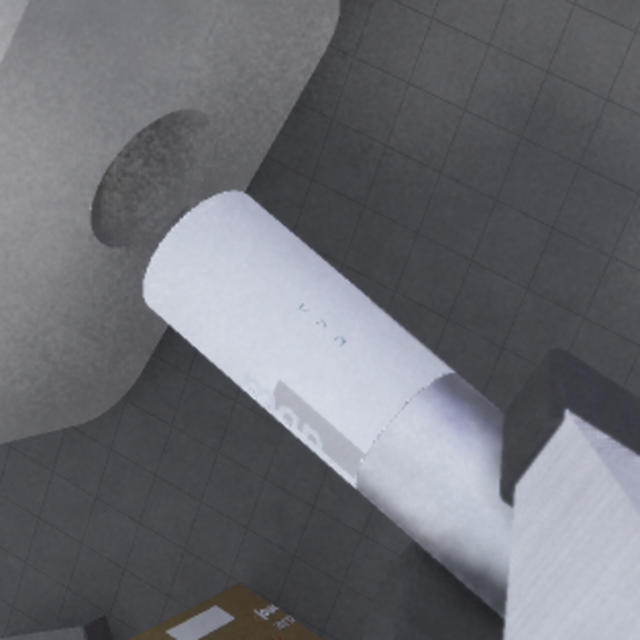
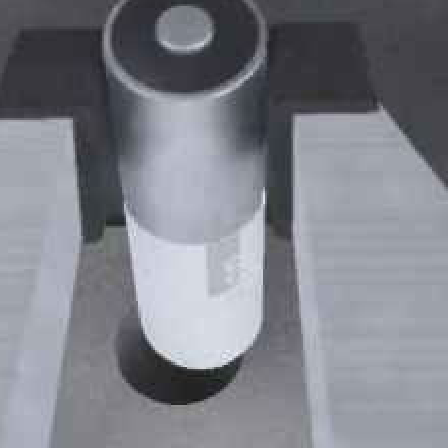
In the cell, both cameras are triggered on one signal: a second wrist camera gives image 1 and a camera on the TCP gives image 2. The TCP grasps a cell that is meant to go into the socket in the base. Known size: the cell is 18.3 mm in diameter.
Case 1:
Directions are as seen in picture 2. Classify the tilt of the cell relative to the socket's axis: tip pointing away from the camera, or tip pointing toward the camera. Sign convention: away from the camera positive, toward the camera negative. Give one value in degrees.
1
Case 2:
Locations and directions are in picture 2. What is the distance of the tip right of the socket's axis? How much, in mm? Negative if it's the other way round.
4
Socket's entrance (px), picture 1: (155, 180)
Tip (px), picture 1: (197, 250)
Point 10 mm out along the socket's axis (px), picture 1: (214, 230)
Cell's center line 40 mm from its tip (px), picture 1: (438, 458)
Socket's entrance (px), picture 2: (180, 344)
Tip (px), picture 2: (201, 313)
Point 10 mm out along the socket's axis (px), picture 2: (177, 312)
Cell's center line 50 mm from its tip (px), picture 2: (189, 115)
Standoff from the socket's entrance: 9 mm
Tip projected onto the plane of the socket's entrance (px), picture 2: (203, 342)
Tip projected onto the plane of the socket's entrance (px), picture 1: (143, 204)
